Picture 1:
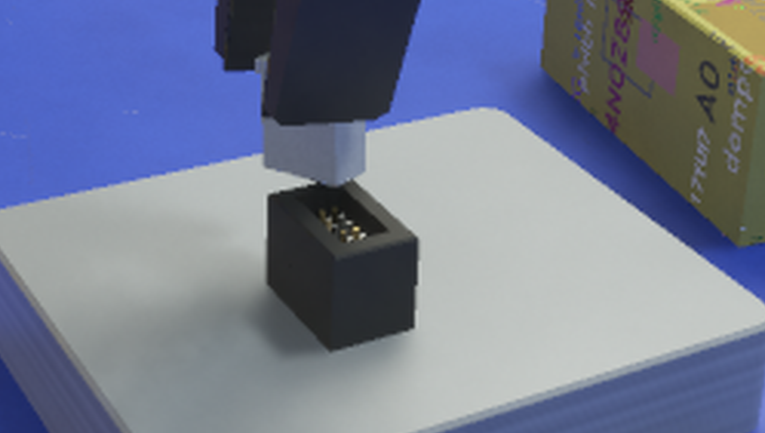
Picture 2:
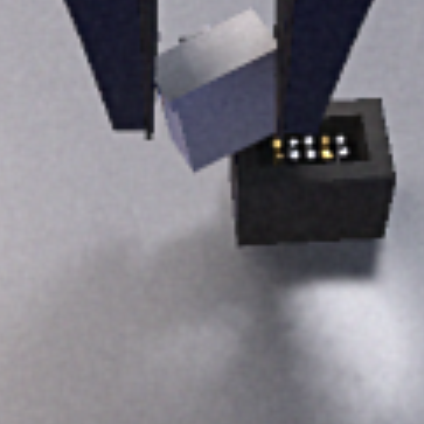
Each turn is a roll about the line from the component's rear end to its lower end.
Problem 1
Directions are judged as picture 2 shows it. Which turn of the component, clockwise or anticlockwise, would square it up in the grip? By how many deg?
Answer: Clockwise, 28°
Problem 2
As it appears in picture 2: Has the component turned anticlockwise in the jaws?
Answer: Yes
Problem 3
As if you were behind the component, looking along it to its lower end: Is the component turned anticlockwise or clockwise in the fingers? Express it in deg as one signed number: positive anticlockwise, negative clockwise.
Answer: +28
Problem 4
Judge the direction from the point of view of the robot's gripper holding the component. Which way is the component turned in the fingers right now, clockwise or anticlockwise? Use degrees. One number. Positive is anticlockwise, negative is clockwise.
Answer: +28
